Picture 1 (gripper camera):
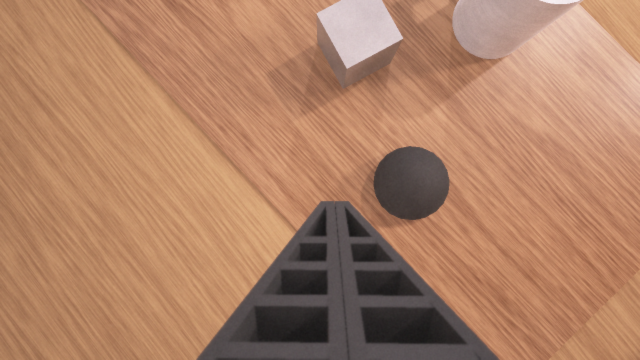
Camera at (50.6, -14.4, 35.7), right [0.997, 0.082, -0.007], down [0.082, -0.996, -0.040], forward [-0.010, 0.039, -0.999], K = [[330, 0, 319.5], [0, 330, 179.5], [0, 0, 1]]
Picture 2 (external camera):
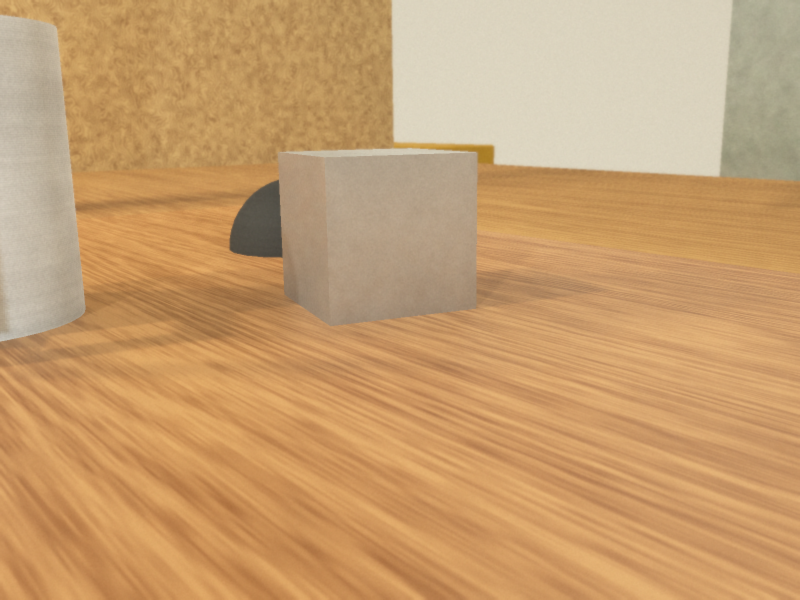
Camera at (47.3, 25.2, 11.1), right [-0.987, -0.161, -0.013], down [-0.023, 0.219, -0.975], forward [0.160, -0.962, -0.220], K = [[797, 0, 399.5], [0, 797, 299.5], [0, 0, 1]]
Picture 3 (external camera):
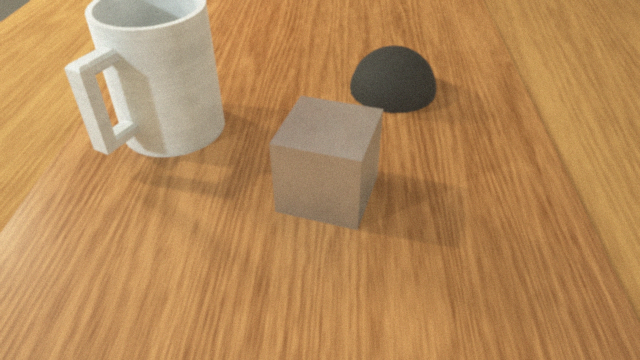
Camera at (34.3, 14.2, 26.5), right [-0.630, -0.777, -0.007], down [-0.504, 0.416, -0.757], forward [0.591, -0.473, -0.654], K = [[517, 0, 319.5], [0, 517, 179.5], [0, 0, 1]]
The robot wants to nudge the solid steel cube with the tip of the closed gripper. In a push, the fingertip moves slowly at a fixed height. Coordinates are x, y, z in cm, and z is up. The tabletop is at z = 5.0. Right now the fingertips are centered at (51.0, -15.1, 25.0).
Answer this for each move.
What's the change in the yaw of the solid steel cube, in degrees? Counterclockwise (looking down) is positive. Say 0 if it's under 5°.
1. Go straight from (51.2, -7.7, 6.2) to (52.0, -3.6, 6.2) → 0
